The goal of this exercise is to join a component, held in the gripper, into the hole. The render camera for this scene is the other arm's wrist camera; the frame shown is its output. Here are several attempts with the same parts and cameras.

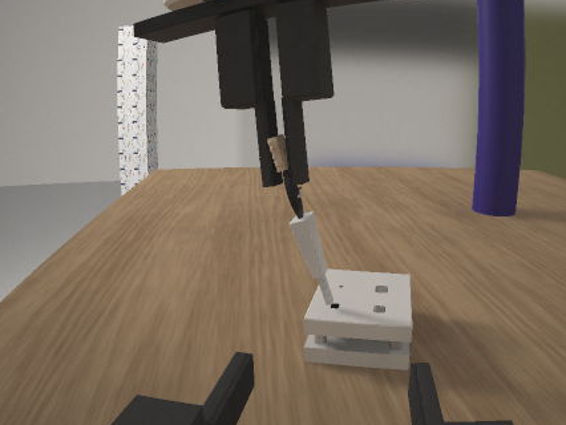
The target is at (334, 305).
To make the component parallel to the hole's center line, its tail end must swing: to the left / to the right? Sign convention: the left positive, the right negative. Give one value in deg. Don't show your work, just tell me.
-18

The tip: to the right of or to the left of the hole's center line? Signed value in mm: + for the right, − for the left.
-2

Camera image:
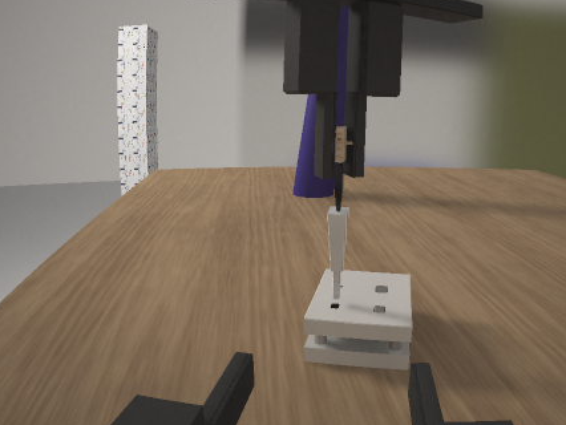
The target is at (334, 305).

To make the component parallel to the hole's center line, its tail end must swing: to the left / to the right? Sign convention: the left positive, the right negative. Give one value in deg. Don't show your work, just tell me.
0

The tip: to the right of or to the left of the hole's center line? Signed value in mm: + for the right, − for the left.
1

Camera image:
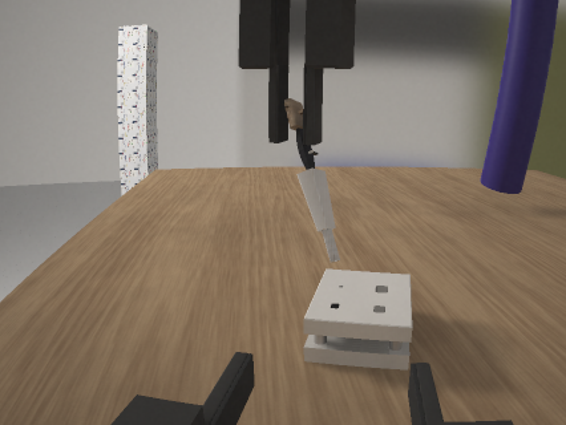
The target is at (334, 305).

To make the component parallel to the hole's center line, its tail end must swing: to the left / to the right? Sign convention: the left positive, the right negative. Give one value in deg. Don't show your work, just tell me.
-17

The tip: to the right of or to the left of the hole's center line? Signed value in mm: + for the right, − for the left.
0

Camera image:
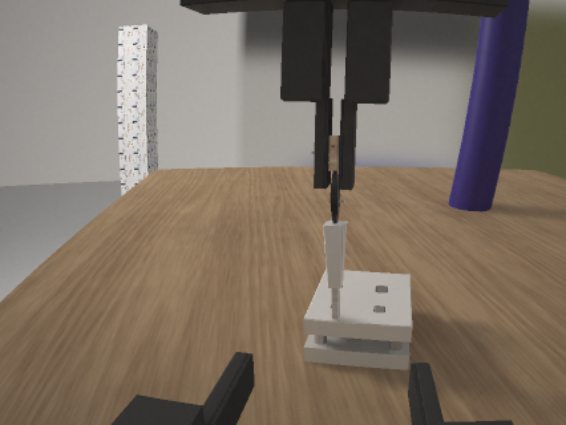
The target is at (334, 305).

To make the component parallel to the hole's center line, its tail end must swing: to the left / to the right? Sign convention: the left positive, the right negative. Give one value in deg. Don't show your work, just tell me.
-2

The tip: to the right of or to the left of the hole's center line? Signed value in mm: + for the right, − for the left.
0
